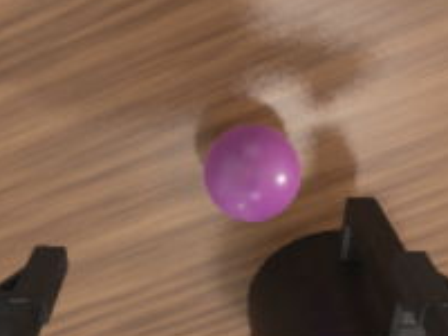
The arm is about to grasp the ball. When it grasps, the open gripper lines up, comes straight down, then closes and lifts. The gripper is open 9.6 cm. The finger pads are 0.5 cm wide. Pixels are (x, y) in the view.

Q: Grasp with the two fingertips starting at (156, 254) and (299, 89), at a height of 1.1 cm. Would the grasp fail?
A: No.
